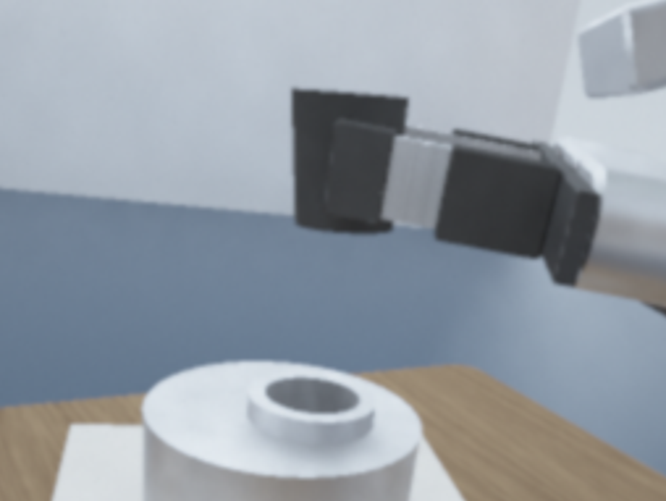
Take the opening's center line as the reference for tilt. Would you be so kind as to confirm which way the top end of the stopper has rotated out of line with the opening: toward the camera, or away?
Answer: Away
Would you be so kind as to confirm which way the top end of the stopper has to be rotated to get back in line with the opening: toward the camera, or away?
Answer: Toward
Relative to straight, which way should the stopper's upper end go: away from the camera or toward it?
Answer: Its upper end should go toward the camera.
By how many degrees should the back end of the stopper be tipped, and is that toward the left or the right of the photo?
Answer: 4°, toward the right.
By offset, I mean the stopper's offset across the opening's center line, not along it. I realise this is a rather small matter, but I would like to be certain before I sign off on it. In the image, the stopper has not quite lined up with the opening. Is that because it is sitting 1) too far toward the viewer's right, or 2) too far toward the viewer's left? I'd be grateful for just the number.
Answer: 1
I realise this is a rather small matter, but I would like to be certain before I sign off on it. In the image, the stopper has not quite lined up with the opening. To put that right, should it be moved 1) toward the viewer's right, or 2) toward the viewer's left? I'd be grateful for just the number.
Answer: 2
